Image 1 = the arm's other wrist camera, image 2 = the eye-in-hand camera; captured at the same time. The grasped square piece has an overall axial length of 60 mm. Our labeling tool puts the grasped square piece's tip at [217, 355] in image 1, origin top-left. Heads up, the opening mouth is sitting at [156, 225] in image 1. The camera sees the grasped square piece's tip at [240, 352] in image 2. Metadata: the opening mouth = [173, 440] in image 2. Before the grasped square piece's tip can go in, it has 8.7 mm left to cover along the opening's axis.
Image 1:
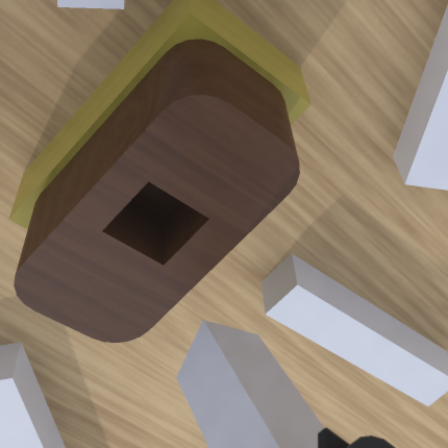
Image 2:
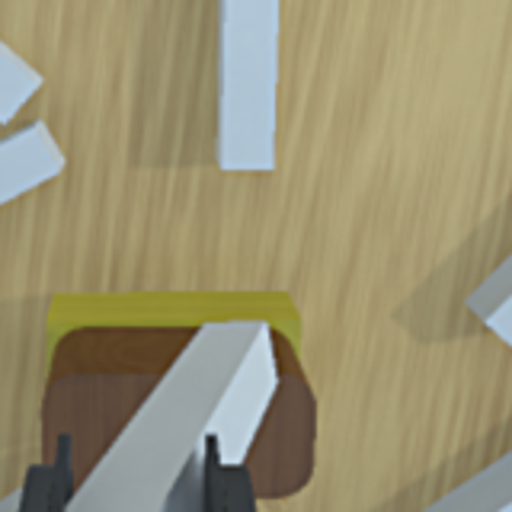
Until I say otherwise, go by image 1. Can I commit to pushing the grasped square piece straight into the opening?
No. Swing the grasped square piece's tail end 14.1 degrees to the left and 16.8 degrees away from the viewer, pivoting on its tip. Roll it 11.3 degrees clockwise, as seen from its tail end. Move the grasped square piece 11 mm to the left and 23 mm toward the viewer. Then guide it straight in.

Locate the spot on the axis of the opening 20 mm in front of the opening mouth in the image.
[152, 307]

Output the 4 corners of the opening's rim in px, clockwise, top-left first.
[148, 181], [209, 218], [163, 265], [101, 231]

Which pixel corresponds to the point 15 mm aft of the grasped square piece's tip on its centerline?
[244, 400]

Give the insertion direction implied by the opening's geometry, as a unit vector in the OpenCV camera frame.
[-0.16, -0.52, 0.84]

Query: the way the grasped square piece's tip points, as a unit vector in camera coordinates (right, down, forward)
[-0.42, -0.24, 0.88]

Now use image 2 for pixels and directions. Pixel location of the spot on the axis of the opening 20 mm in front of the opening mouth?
[179, 507]

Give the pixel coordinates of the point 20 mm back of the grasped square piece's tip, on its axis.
[209, 405]

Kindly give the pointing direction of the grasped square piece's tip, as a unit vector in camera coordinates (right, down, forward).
[0.37, -0.13, 0.92]

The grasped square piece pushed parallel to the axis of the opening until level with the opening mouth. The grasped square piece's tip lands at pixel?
[234, 331]

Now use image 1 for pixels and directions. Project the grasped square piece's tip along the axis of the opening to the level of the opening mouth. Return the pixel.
[216, 320]
